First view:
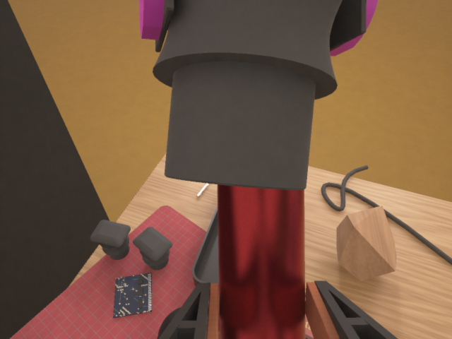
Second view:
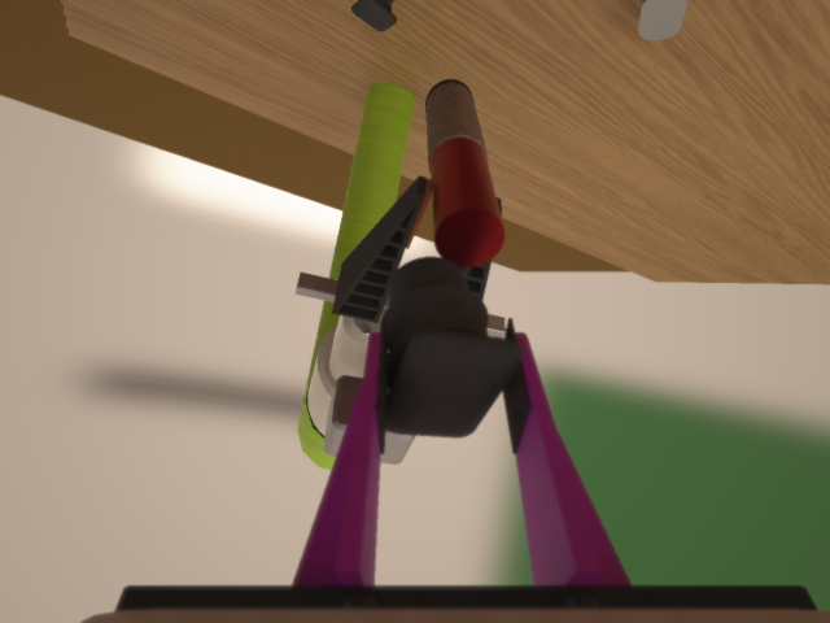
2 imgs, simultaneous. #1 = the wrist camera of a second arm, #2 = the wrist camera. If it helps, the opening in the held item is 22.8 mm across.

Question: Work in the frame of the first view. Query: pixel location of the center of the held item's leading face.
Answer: [234, 182]
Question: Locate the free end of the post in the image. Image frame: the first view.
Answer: [260, 181]
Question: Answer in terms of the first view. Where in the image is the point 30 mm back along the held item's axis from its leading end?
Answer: [249, 21]
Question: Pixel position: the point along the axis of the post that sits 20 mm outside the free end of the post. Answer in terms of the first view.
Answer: [259, 101]
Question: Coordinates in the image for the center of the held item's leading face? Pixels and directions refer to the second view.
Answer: [427, 287]
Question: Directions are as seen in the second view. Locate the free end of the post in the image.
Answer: [469, 239]
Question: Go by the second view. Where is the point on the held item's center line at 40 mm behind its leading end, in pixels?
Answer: [445, 384]
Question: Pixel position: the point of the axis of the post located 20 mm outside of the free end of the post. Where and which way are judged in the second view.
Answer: [475, 281]
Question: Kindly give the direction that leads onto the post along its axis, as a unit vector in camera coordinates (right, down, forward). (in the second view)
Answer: [0.00, -0.69, 0.72]
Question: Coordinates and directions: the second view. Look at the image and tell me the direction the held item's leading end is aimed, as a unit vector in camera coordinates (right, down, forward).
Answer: [-0.11, -0.69, 0.71]
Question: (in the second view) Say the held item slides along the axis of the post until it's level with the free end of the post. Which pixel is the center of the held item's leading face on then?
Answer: [426, 284]
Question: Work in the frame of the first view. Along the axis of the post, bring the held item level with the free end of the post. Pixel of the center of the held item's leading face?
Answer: [234, 190]
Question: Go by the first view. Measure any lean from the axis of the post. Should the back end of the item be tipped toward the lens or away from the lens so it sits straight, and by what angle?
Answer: Toward the lens, 2°
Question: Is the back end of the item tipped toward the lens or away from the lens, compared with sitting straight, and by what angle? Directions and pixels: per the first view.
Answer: Away from the lens, 2°
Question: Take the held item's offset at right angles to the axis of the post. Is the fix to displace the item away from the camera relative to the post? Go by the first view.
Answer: Yes
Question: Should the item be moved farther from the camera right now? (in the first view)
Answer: Yes
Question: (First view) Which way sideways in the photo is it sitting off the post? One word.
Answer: left
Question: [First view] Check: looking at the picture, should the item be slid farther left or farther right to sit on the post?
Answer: Farther right
